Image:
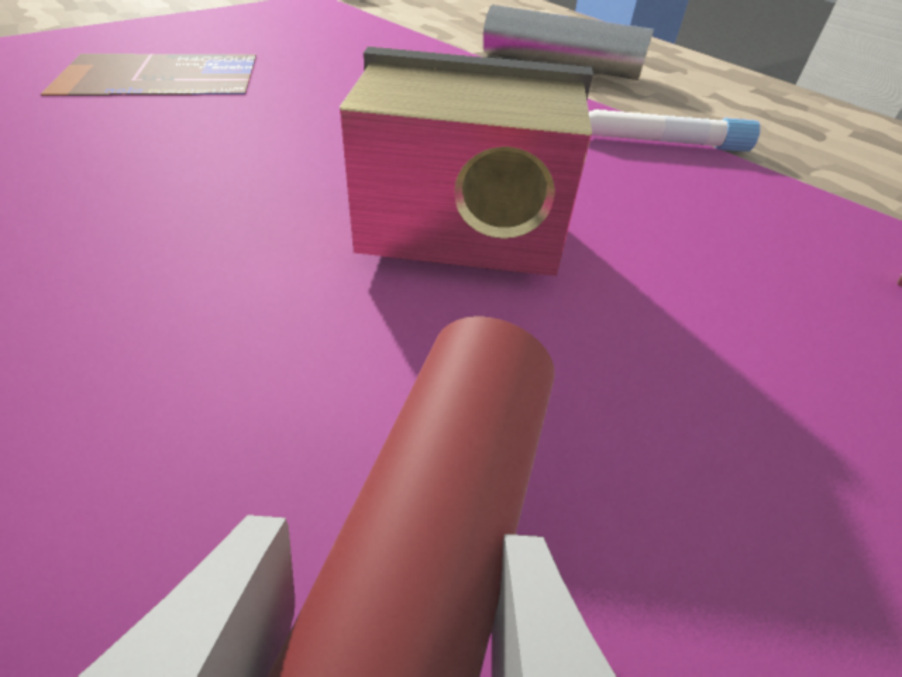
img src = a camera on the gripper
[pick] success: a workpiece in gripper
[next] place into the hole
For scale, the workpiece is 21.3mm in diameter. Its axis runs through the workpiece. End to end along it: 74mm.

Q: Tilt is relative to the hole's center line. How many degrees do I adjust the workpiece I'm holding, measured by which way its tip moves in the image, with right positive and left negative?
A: -12°
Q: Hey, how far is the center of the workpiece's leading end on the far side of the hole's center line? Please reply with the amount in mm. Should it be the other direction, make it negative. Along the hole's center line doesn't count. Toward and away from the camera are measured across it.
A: -1
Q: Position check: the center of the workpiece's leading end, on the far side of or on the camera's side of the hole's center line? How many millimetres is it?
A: Camera's side, 1 mm
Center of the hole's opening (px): [503, 195]
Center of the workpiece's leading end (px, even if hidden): [494, 359]
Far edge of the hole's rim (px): [500, 231]
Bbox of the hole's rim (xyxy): [461, 154, 547, 231]
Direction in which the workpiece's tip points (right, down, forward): [0.31, -0.66, 0.68]
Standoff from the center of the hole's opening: 58 mm
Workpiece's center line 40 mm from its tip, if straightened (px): [475, 602]
